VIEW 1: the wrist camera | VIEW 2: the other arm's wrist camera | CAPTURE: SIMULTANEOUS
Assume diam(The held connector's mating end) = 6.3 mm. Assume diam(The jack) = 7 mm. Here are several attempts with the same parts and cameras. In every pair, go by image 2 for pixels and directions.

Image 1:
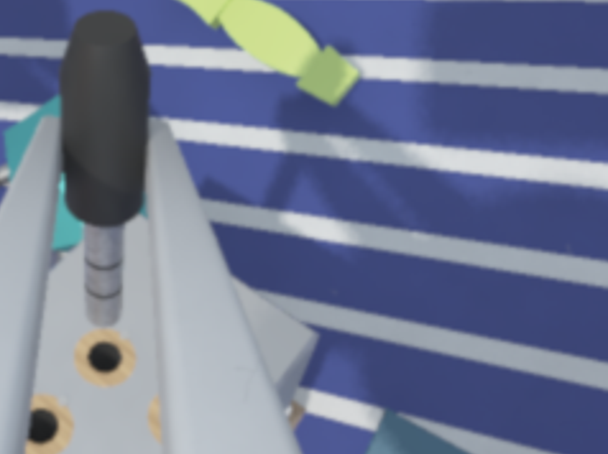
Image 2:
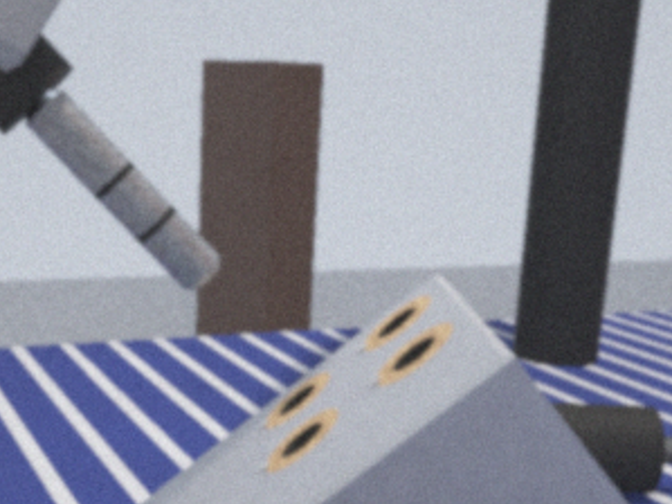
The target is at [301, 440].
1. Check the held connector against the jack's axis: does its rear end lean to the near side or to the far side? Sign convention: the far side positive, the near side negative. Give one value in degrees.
-3

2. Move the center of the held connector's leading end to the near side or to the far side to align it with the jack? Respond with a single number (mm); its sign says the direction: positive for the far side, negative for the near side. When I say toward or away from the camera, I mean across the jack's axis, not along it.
-1.9

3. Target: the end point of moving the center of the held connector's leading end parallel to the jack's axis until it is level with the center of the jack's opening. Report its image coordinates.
[322, 417]

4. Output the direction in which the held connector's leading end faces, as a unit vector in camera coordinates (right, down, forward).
[0.66, 0.70, 0.27]

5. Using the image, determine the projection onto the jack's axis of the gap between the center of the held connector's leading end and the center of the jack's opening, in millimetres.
24.4 mm

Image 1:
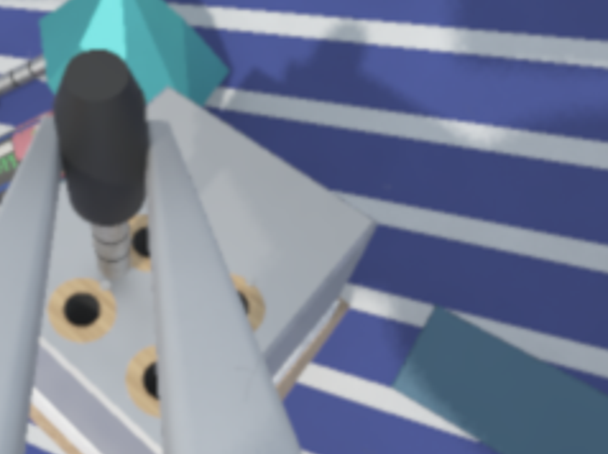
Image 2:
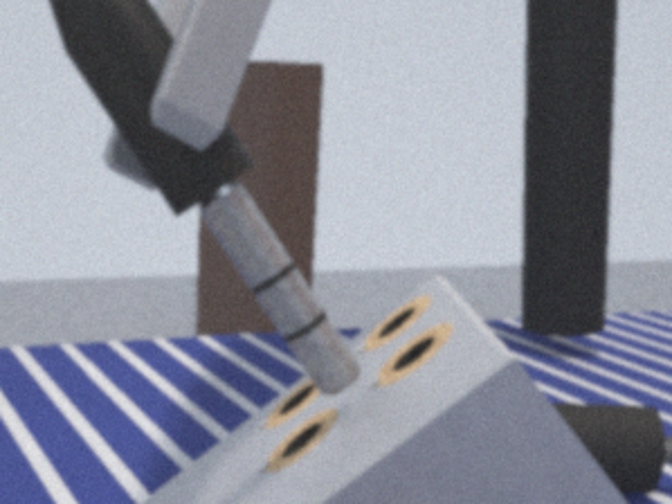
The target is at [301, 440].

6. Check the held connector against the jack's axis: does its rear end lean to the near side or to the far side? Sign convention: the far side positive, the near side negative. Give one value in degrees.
1

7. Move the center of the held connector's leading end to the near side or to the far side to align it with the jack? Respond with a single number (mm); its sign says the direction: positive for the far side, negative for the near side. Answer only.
2.2

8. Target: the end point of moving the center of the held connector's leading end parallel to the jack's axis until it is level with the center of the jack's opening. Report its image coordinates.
[356, 400]

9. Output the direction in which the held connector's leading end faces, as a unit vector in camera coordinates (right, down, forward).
[0.55, 0.81, 0.20]

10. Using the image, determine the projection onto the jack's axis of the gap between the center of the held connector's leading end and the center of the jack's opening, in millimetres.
2.6 mm
